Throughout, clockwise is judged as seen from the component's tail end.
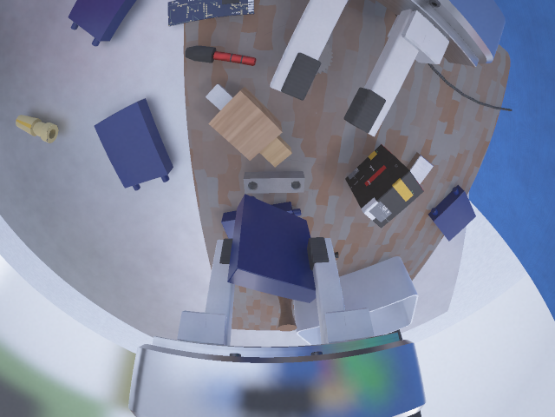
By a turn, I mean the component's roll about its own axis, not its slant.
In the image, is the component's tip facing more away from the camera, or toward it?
Away

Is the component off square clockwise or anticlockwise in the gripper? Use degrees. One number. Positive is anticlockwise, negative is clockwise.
-30
